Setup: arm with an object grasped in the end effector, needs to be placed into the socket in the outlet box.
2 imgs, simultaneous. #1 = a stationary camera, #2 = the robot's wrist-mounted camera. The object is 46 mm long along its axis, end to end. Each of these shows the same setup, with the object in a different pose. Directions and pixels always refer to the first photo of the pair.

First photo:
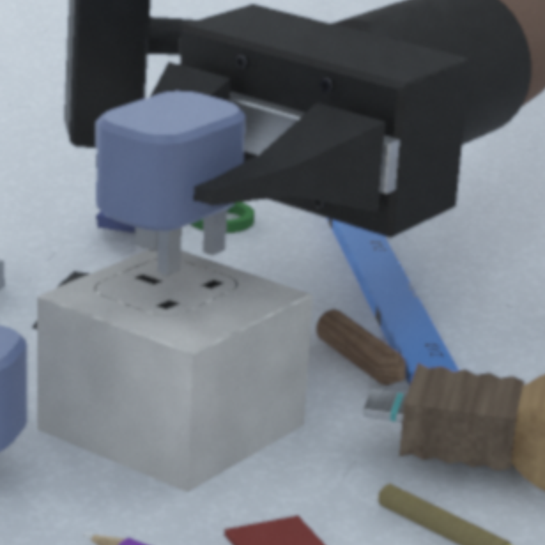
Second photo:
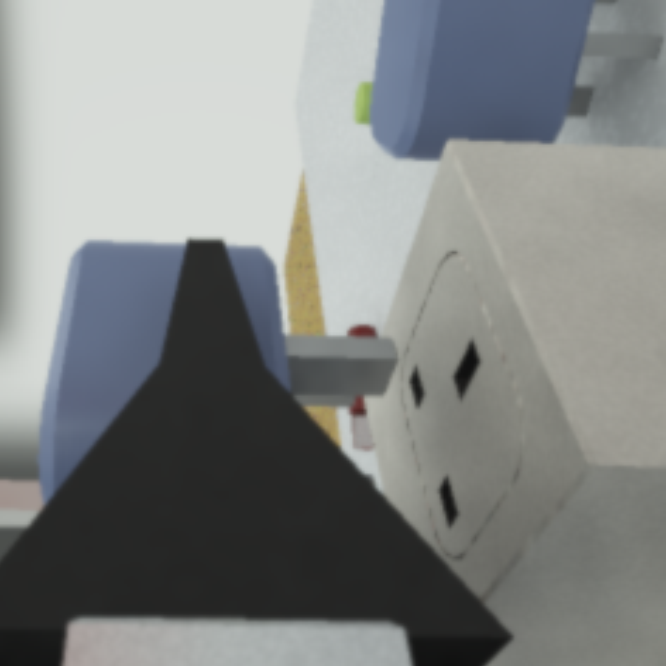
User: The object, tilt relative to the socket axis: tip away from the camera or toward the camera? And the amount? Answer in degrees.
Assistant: 0.0 degrees
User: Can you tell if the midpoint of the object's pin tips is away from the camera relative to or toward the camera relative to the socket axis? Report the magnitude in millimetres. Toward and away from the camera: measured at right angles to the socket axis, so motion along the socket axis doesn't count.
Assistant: 0.0 mm
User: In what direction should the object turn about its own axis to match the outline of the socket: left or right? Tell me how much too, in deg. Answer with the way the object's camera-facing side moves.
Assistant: 0.0 degrees

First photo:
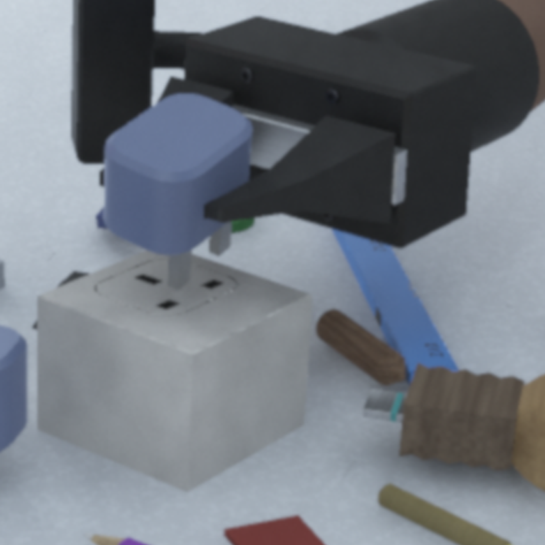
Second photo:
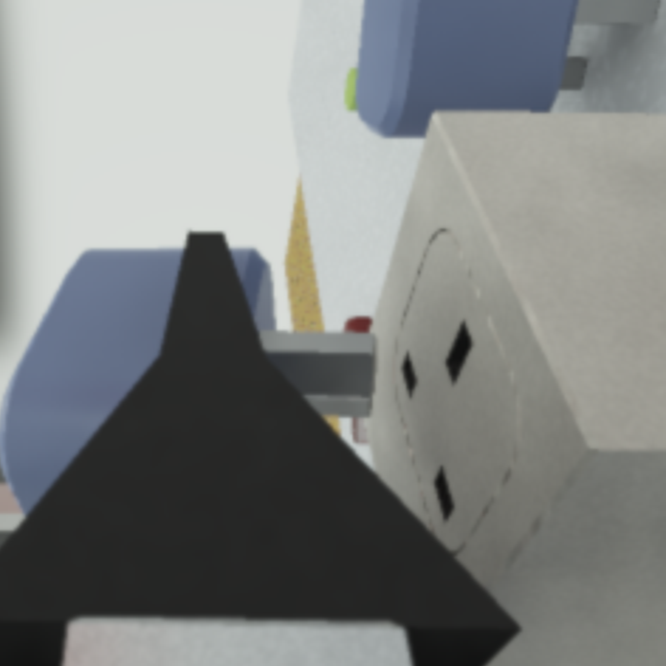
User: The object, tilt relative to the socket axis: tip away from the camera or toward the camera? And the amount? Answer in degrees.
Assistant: away, 14.4 degrees
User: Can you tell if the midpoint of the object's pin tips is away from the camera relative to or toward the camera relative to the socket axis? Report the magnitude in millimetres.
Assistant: away, 0.9 mm
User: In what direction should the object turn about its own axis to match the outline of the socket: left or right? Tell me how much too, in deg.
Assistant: left, 4.5 degrees

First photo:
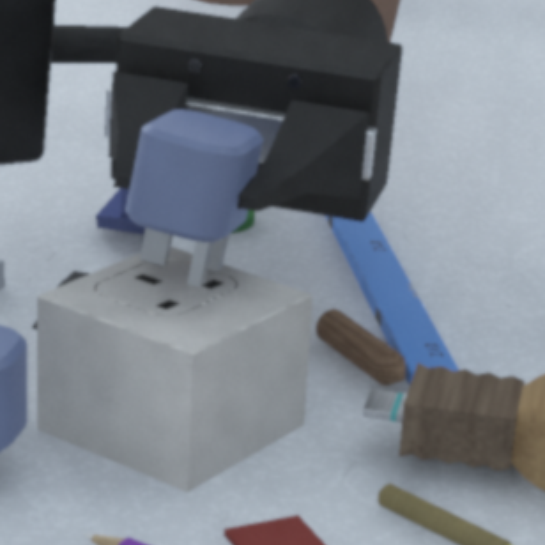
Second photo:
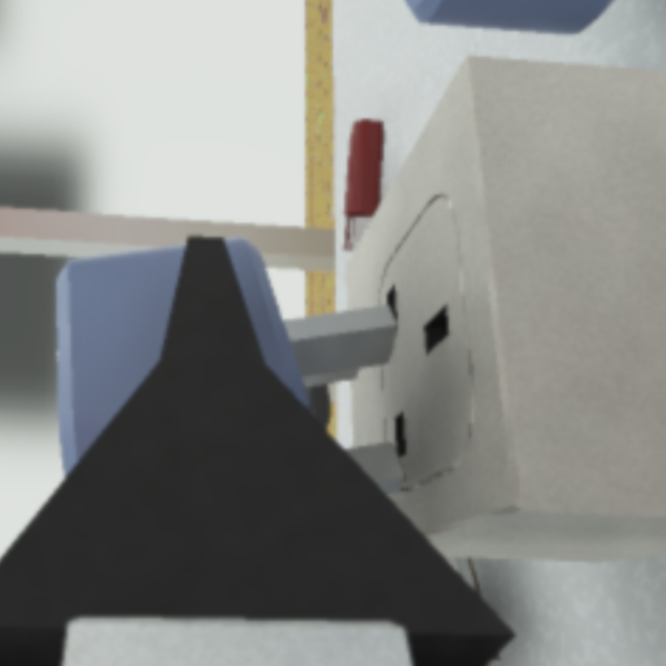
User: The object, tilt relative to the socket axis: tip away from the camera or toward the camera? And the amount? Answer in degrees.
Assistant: toward, 6.5 degrees
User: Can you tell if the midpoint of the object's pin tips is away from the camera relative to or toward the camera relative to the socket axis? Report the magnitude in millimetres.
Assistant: away, 2.0 mm
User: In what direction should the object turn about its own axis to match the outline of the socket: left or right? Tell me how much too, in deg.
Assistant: left, 22.7 degrees

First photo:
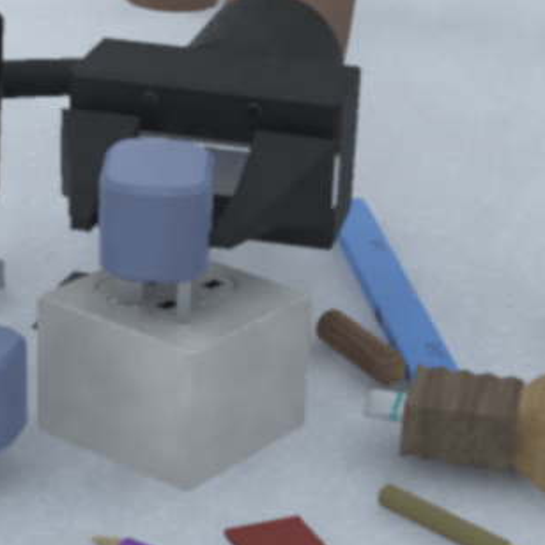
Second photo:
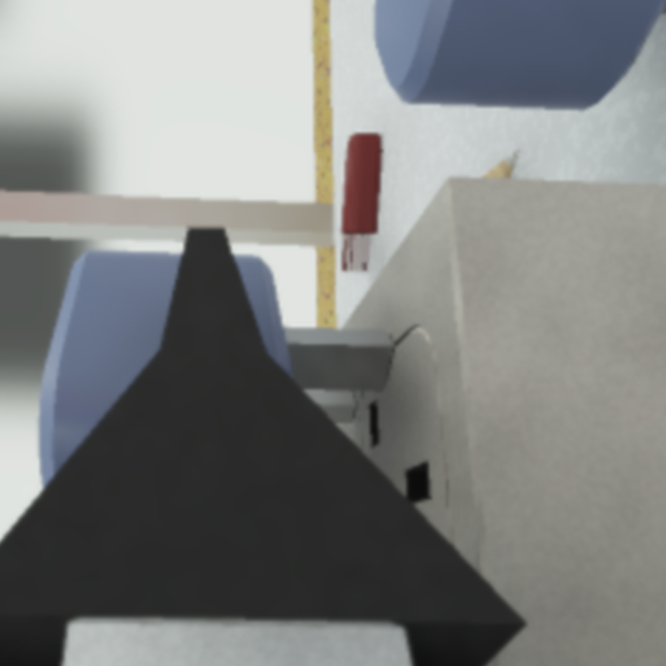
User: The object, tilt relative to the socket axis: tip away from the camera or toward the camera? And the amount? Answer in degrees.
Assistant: 0.0 degrees
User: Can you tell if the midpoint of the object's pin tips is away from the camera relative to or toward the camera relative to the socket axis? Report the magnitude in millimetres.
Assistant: toward, 14.7 mm
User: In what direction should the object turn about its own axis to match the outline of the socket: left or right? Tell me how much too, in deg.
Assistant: left, 36.2 degrees

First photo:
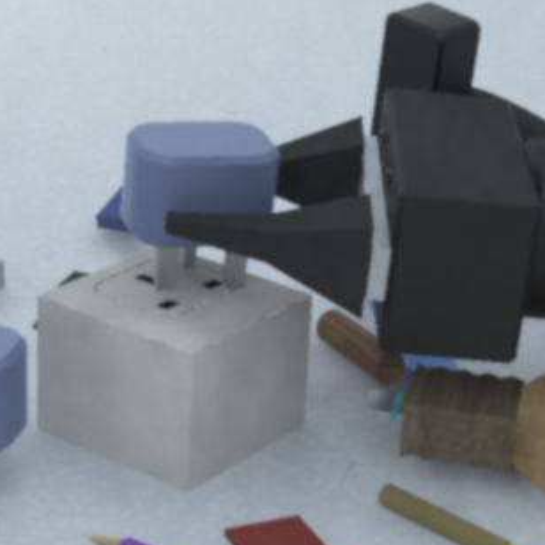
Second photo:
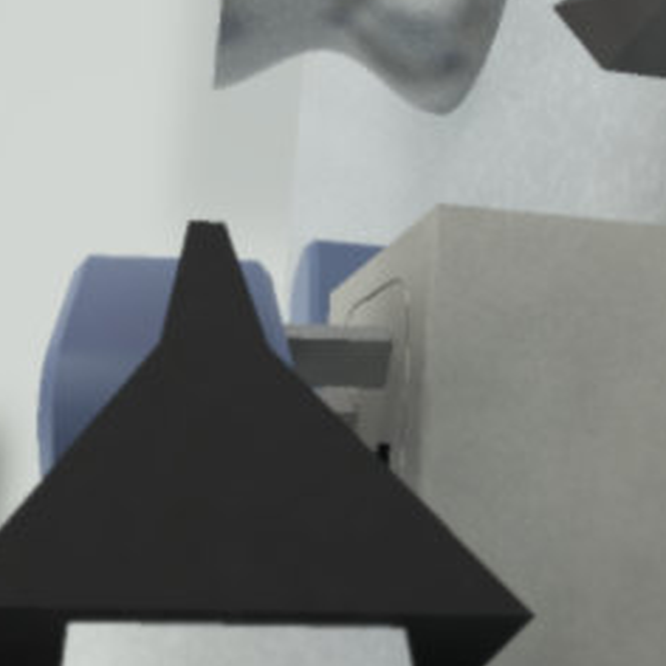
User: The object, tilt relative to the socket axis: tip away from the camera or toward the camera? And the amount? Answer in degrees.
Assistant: away, 2.4 degrees
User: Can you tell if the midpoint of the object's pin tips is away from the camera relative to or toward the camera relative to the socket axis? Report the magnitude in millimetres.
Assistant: away, 7.8 mm
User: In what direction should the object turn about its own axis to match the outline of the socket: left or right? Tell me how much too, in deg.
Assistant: right, 36.7 degrees
